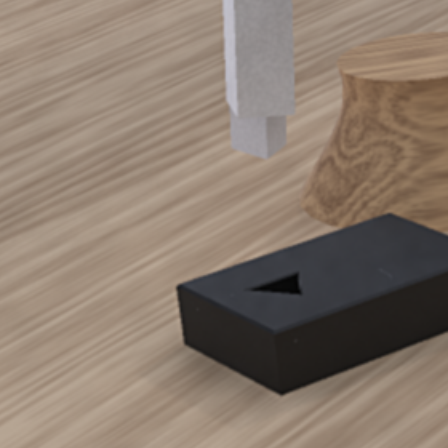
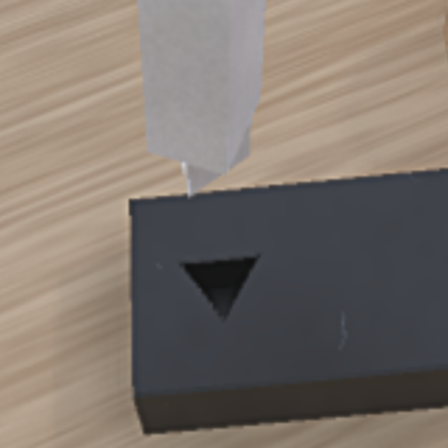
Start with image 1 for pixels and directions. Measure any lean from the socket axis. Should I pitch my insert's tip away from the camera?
Yes.
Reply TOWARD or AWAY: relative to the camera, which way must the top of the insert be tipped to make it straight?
TOWARD
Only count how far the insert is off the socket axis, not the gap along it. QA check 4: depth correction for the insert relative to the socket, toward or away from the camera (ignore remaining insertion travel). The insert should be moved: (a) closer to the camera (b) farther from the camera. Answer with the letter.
a
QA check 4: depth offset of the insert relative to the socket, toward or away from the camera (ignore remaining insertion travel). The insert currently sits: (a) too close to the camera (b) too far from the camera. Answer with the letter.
b
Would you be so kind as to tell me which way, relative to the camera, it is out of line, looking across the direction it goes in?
Away from the camera
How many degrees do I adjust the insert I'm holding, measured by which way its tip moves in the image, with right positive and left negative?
5°
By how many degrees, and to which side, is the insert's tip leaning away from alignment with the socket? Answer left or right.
5 degrees, left
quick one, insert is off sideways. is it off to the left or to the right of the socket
to the left
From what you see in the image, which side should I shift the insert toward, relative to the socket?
The right
